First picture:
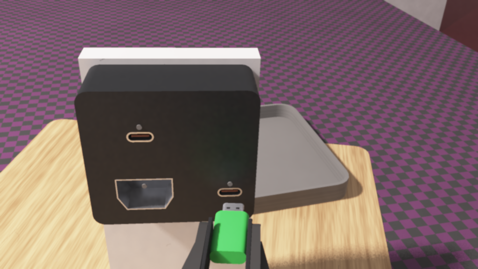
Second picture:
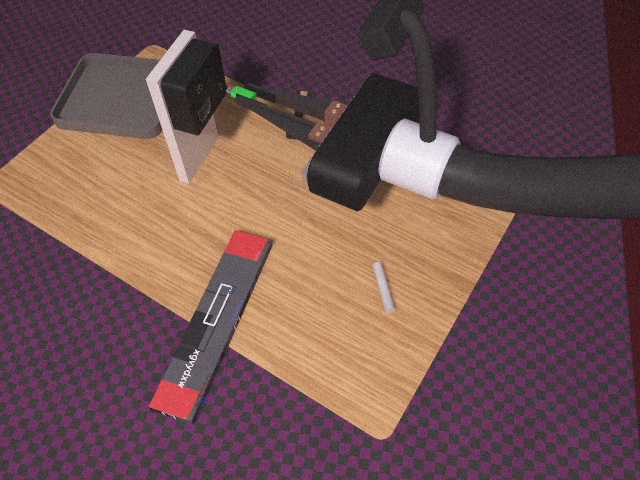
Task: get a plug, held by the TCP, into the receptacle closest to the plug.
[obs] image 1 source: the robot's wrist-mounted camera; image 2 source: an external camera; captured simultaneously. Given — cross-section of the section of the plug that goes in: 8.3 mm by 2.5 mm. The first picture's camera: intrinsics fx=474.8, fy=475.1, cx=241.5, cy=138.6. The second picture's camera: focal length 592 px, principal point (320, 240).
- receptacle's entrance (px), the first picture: (229, 192)
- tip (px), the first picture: (233, 205)
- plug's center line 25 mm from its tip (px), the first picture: (228, 249)
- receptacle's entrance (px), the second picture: (220, 87)
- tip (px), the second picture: (228, 88)
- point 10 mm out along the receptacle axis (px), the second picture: (229, 89)
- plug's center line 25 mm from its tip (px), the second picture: (249, 96)
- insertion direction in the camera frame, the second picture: [-0.94, -0.29, 0.20]
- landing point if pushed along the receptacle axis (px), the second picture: (221, 87)
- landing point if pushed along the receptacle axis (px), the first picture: (232, 194)
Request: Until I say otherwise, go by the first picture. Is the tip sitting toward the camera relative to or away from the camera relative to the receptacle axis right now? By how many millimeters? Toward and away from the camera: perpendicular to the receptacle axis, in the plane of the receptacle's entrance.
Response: away, 1.1 mm
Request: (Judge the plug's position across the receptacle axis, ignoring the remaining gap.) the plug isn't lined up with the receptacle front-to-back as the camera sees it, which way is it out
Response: back, away from the camera
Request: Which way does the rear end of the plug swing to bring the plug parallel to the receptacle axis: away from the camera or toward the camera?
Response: away
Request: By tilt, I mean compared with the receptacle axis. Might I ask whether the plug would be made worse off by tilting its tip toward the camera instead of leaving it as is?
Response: No
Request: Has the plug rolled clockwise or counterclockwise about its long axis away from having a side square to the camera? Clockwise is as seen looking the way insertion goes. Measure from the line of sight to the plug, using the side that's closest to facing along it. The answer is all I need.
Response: counterclockwise
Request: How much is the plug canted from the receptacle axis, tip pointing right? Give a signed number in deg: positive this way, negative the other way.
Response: +8
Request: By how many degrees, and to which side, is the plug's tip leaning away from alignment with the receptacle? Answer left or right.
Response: 8 degrees, right
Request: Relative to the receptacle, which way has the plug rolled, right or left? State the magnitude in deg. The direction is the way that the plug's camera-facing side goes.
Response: left, 2 deg
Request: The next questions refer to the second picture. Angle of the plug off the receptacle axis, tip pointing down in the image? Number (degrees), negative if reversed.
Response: -5
